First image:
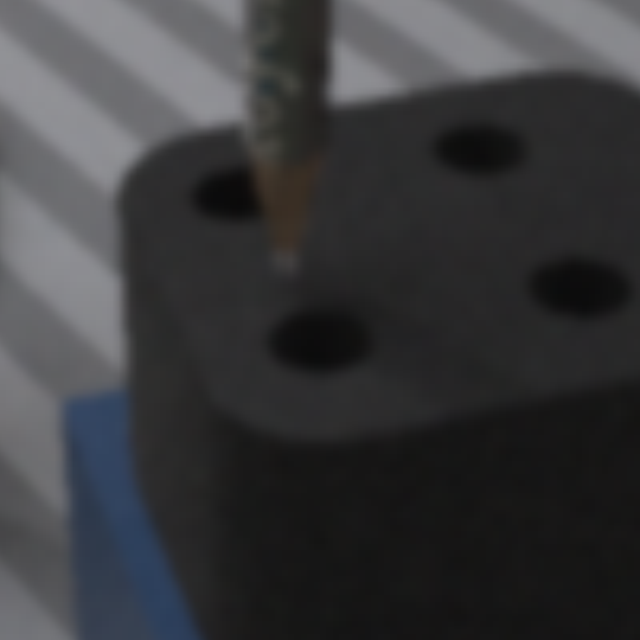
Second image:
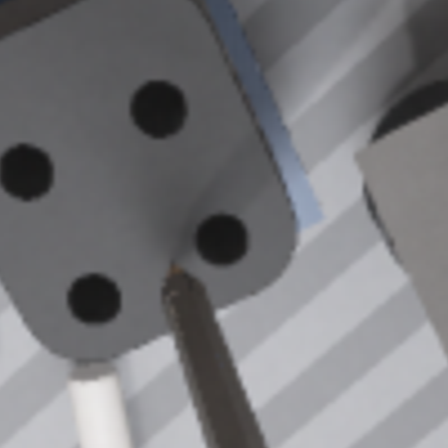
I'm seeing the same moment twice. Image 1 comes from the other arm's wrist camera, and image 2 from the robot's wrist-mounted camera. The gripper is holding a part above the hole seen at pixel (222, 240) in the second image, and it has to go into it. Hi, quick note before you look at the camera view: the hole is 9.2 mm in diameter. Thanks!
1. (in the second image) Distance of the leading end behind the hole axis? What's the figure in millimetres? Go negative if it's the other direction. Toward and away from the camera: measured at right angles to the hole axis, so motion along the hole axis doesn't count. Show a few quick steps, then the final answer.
The second image: leading end at (172, 264), hole at (222, 240)
The first image: leading end at (285, 279), hole at (320, 340)
Let g be the gap along the axis, d the offset away from the second image's camera, and s the offset to the right in the second image
s ≈ -8.9 mm
In the second image it looks 2.1 mm out along the axis: 0.31 g + 0.95 d + 0.05 s = 2.1
In the first image it looks 5.3 mm out along the axis: 0.8 g - 0.03 d - 0.59 s = 5.3
Solving: g = 0.2 mm, d = 2.6 mm
Answer: 2.6
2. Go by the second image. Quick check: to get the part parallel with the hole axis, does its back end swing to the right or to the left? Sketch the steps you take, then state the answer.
Leading end at (172, 264)
50 mm back along its center line: (208, 368)
If it were straight, that would be at (188, 378)
The difference has a component of 22.4 px to the right
At about 7.14 px/mm, that's 22.4 / 7.14 = 3.1 mm
Its back end leans asin(3.1 / 50) = 4° that way, so its leading end points to the left
Answer: left
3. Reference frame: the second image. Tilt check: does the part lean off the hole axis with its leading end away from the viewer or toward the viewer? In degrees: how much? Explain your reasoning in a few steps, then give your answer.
Leading end at (172, 264)
50 mm back along its center line: (208, 368)
If it were straight, that would be at (188, 378)
The difference has a component of 5.9 px toward the viewer
At about 6.67 px/mm, that's 5.9 / 6.67 = 0.9 mm
Its back end leans asin(0.9 / 50) = 1° that way, so its leading end points away from the viewer
Answer: 1° away
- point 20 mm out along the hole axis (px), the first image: (319, 139)
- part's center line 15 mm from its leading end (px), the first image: (287, 139)
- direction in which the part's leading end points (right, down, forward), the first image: [-0.03, 0.83, 0.56]
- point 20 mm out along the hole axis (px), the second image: (231, 279)
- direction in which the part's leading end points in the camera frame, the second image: [-0.19, -0.47, 0.86]
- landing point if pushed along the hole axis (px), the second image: (172, 264)
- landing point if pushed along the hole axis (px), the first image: (285, 281)
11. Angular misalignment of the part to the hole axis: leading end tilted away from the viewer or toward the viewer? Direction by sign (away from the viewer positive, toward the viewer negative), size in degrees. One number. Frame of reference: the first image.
4
